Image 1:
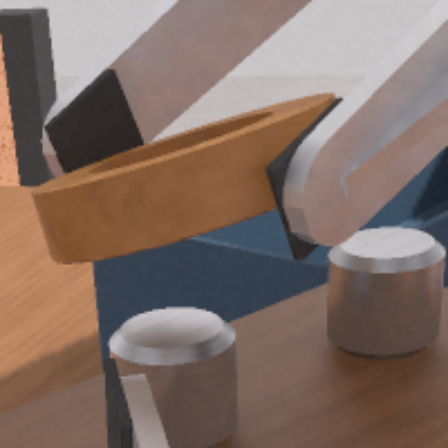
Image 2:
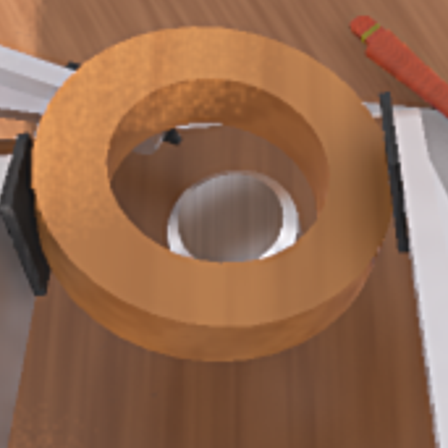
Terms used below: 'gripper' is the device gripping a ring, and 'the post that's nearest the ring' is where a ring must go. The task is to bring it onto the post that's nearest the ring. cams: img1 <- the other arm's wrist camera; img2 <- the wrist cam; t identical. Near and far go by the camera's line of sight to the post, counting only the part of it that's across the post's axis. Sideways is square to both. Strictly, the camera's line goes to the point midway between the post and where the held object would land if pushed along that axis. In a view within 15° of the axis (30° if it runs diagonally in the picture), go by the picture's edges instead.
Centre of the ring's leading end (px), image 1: (197, 213)
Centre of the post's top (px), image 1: (171, 327)
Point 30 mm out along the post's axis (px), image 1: (159, 140)
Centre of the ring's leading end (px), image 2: (213, 209)
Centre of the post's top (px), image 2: (230, 220)
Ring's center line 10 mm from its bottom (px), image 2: (220, 171)
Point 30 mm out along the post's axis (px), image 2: (191, 118)
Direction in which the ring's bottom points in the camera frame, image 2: [-0.26, 0.47, 0.84]
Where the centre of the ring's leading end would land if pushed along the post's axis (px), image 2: (234, 260)
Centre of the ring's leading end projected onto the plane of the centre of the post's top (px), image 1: (201, 313)
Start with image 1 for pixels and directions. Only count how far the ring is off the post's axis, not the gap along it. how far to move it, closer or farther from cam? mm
closer, 5.0 mm
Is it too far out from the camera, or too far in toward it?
Too far out from the camera, 5.0 mm.
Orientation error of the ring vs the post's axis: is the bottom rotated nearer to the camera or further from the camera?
Nearer
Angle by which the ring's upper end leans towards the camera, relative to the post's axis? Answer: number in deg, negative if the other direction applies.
-10.1
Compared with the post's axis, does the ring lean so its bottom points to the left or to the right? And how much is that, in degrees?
Right, 12.2°
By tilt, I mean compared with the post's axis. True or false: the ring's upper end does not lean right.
true
